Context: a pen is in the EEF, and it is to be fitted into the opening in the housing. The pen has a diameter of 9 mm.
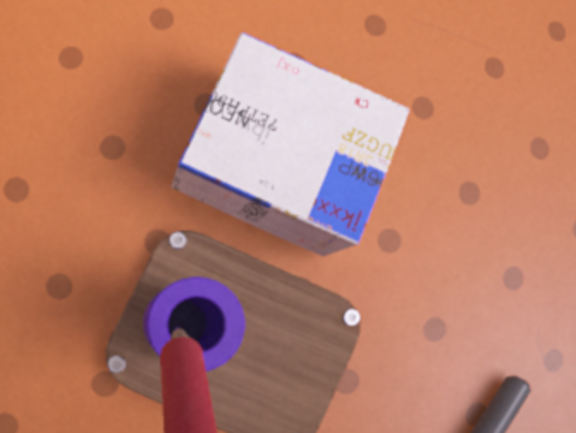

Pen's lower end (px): [178, 327]
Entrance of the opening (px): [196, 324]
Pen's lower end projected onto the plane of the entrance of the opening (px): [175, 327]
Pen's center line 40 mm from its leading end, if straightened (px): [192, 330]

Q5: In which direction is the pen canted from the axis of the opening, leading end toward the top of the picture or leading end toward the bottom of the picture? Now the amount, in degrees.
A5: Up, 22°

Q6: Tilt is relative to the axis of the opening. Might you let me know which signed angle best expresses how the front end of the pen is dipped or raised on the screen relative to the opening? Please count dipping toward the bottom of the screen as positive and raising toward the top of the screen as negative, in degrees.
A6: -22°

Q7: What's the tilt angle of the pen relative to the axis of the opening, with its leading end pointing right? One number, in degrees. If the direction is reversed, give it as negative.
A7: 1

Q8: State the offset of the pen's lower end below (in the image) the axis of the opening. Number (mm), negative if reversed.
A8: 0.6
